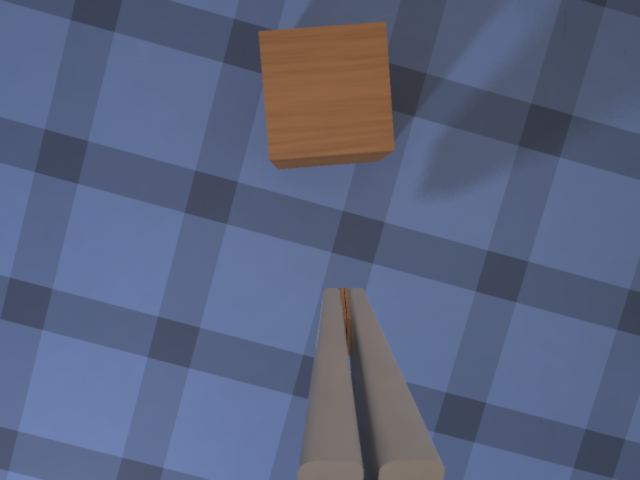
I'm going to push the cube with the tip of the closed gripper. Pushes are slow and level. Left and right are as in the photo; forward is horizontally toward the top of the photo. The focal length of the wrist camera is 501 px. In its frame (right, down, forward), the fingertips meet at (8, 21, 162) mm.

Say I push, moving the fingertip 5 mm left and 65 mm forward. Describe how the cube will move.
It slides along with almost no turn.
